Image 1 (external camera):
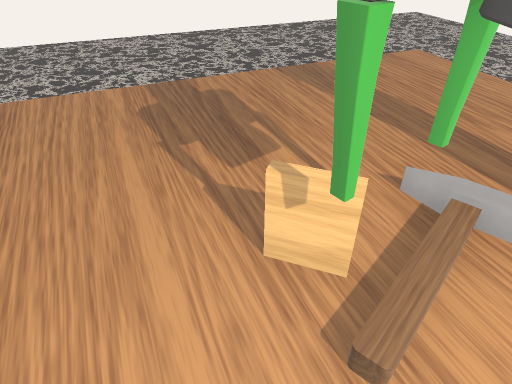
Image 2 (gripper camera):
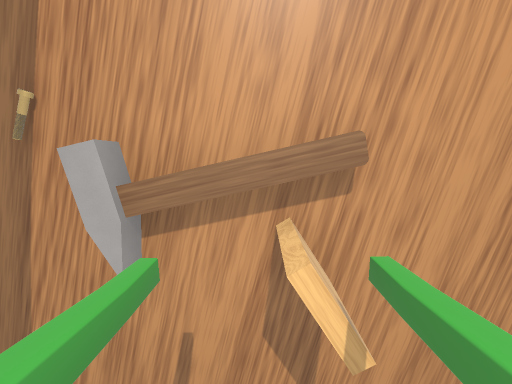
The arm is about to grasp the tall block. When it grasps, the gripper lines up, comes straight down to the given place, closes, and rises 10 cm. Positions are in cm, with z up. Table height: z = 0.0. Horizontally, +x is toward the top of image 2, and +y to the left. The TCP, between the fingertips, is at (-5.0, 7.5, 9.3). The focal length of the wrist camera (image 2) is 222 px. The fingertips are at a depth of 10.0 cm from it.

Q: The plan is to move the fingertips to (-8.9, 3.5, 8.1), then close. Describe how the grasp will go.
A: It's held firmly, and lifts cleanly.
